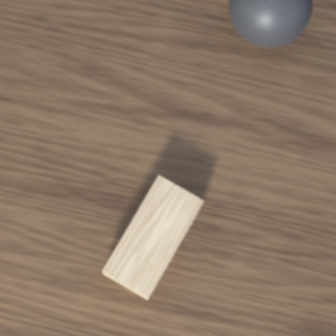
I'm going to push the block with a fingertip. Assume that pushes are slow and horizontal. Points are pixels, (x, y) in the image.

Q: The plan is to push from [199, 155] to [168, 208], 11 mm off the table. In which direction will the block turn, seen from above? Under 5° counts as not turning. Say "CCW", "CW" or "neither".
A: neither
